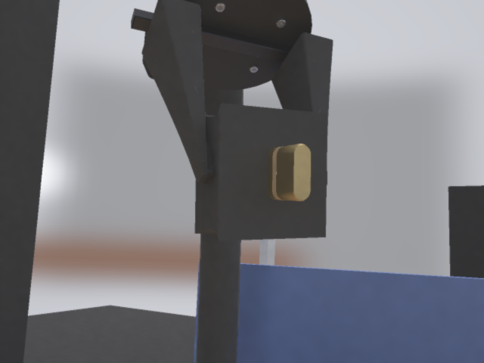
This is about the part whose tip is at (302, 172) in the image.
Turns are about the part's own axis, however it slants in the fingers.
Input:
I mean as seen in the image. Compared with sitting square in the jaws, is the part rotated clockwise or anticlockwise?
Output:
anticlockwise
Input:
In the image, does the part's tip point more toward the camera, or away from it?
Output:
toward
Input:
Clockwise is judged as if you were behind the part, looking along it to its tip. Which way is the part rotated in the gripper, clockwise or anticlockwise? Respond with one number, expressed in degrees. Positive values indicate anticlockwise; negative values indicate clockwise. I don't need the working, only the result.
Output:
-4
